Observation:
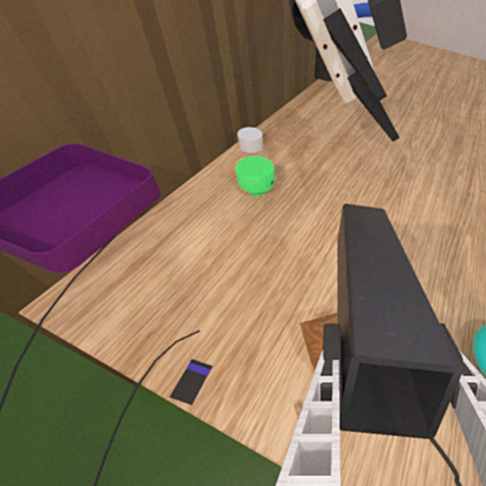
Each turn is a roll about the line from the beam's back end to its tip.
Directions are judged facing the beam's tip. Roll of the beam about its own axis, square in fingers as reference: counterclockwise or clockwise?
Counterclockwise
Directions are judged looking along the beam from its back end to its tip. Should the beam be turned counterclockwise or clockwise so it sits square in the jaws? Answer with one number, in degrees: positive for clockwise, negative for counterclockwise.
-8
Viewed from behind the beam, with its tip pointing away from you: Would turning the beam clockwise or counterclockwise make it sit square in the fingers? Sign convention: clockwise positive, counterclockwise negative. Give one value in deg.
-8
